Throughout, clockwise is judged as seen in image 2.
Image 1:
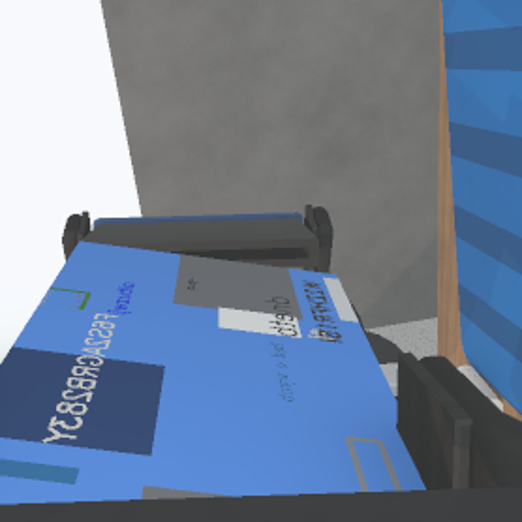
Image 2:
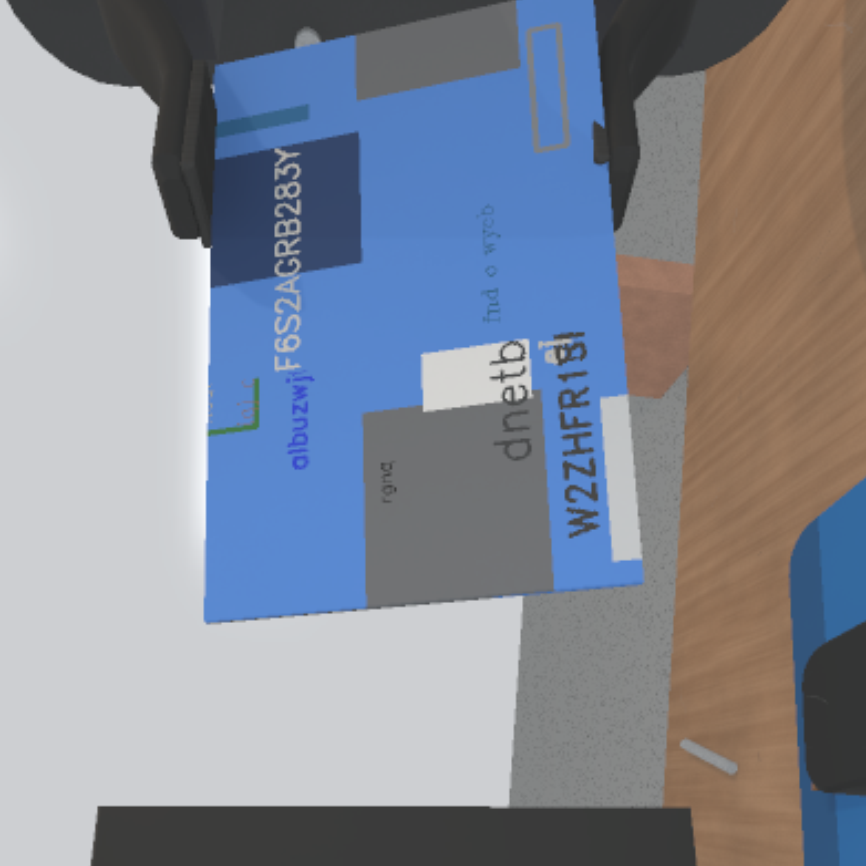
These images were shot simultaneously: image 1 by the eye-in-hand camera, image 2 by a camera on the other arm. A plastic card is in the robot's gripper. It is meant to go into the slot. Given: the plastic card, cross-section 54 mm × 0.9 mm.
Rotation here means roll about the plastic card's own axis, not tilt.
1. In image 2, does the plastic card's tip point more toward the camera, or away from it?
Toward
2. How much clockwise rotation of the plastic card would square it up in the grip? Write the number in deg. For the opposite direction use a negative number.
+9
